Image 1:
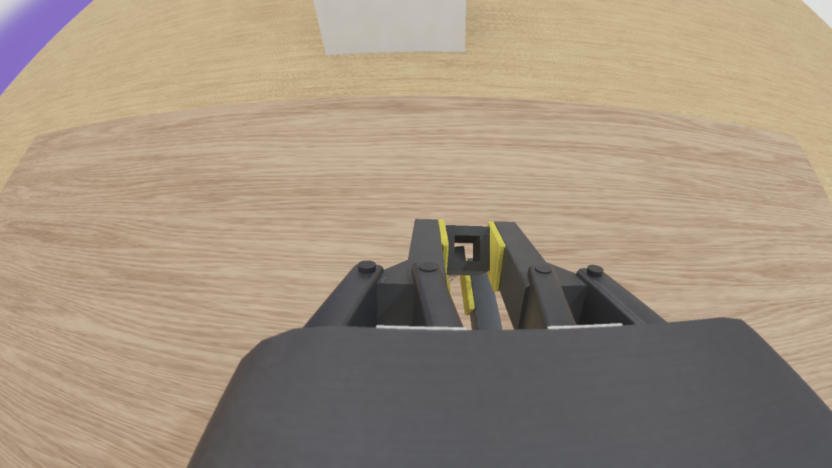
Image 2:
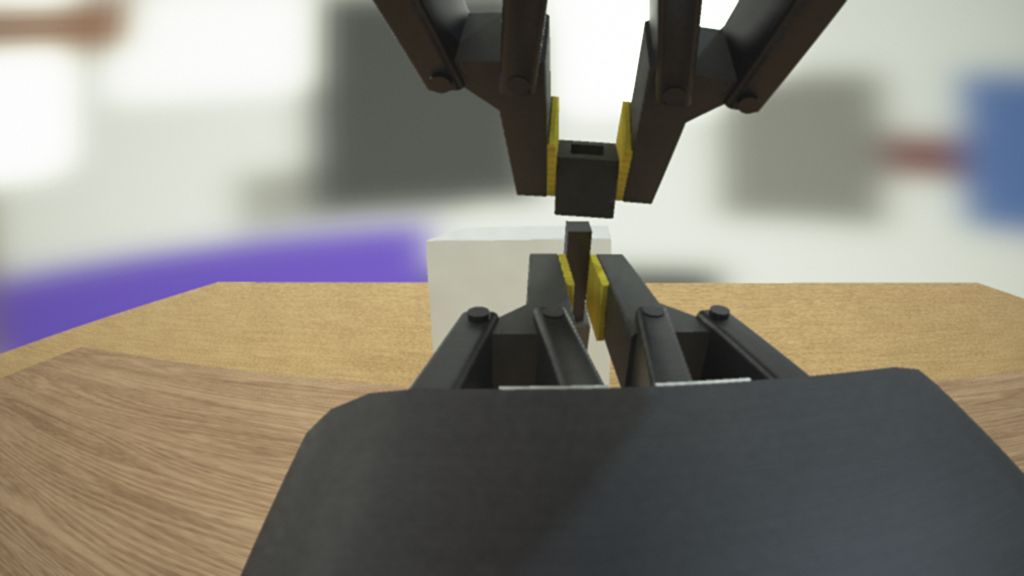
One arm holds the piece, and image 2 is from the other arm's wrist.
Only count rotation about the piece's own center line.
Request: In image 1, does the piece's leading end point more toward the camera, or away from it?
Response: Away
